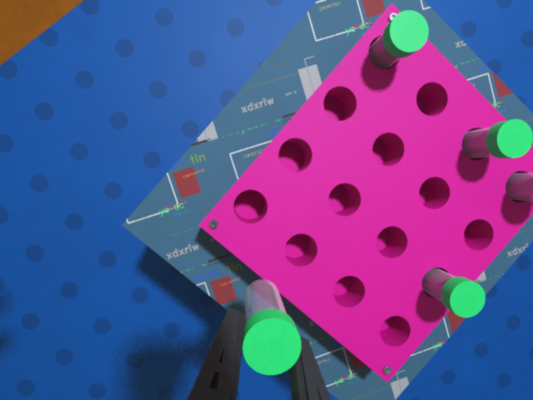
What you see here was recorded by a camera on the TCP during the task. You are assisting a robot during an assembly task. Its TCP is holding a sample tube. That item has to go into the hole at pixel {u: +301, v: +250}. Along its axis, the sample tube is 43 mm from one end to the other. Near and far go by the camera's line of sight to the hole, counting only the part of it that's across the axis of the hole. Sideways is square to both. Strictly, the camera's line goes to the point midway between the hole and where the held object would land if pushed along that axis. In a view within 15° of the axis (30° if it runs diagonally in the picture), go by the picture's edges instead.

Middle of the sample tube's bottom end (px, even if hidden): (261, 295)
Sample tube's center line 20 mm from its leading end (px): (265, 314)
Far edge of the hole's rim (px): (307, 264)
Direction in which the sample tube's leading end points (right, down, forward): [-0.09, -0.07, 0.99]
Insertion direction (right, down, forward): [-0.09, -0.07, 0.99]
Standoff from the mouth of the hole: 28.9 mm
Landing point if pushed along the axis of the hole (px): (257, 275)
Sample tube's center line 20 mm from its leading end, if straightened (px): (265, 314)
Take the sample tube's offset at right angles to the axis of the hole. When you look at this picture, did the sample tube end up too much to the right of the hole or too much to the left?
left
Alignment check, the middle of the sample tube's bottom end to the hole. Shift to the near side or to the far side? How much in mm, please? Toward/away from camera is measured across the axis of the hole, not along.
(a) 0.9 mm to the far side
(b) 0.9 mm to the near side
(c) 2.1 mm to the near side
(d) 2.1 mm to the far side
c
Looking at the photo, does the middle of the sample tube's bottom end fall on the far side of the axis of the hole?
Yes
